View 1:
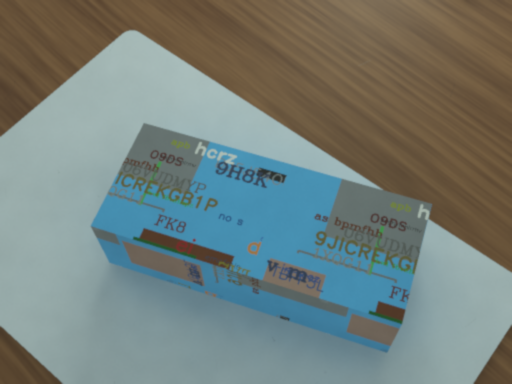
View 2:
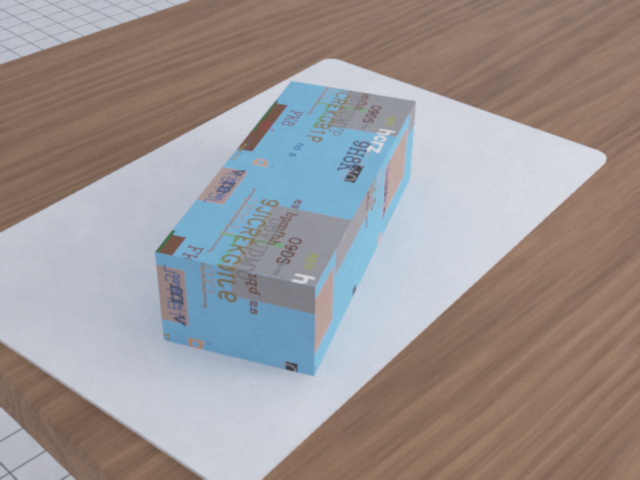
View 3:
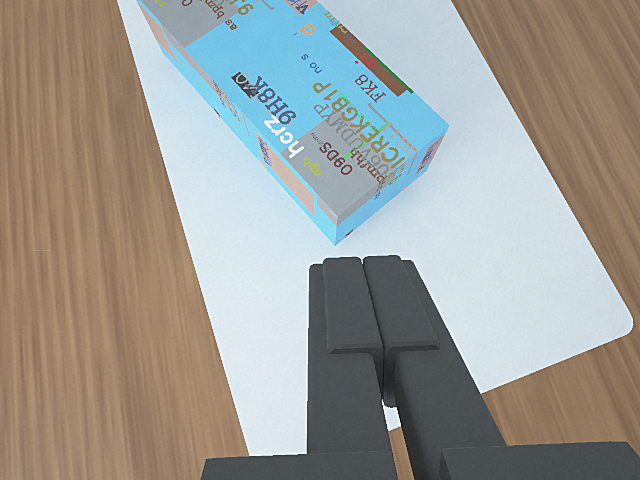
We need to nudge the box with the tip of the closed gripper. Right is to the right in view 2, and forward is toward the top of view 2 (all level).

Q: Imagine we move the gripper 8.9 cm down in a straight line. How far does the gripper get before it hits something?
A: All the way
